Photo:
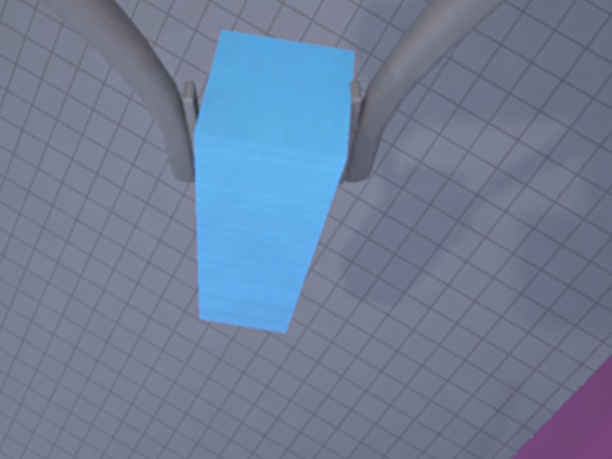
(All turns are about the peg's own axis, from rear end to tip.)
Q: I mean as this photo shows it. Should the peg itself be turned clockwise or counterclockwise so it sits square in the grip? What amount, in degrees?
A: 8 degrees counterclockwise
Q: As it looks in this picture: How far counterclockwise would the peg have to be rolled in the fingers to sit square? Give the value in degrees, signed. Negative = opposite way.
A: 8
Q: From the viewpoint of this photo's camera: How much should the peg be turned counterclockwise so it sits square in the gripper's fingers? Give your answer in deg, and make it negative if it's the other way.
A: 8
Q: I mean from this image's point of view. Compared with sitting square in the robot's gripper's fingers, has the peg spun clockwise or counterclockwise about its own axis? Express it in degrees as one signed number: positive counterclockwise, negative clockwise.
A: -8
